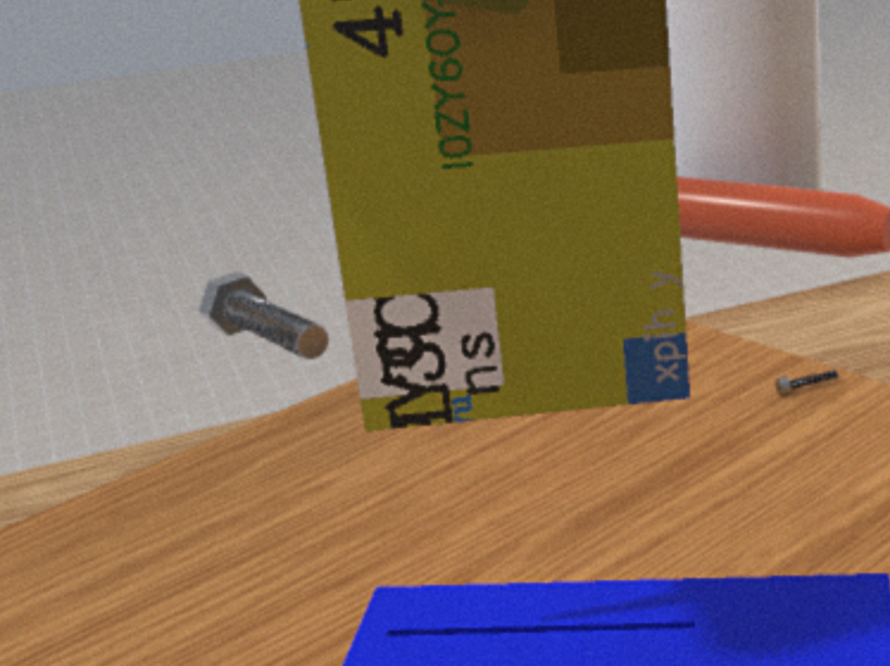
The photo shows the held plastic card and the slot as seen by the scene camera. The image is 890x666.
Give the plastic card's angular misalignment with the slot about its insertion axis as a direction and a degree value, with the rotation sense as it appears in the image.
anticlockwise 9 deg
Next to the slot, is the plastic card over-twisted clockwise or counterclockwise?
counterclockwise
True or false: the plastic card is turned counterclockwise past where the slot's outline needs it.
True
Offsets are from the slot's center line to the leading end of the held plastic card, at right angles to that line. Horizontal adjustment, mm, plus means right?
-2.2 mm
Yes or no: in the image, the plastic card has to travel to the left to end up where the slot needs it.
Yes
